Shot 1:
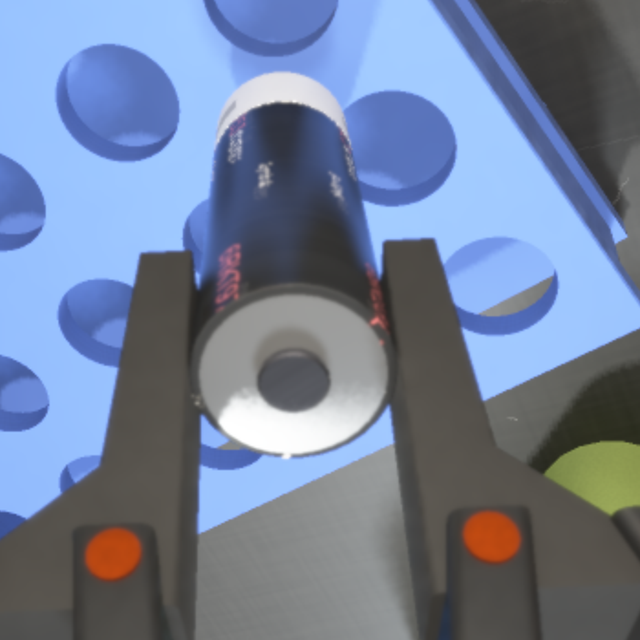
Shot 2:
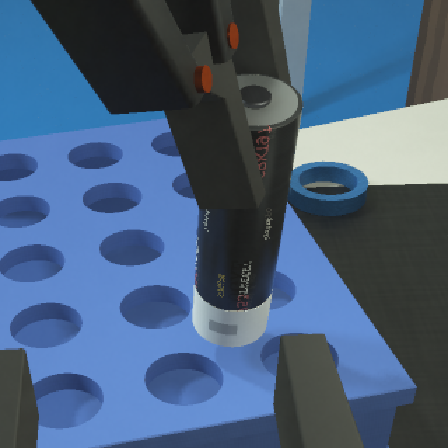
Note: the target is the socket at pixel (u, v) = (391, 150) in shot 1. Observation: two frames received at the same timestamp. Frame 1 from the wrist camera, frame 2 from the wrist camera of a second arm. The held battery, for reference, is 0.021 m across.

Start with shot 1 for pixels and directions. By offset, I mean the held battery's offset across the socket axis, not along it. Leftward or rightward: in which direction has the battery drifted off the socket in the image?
Leftward
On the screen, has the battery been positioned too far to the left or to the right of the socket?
It has been positioned too far to the left.
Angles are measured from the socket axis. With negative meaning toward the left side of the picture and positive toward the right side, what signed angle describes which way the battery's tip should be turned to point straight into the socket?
+7°
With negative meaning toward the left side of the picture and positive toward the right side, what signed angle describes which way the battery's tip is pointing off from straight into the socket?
-7°
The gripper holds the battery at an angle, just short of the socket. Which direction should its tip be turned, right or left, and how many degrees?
Right, 7 degrees
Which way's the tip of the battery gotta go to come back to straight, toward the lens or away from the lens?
Toward
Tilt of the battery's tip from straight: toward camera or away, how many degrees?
Away, 7°
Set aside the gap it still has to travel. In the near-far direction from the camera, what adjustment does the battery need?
Move it farther from the camera.
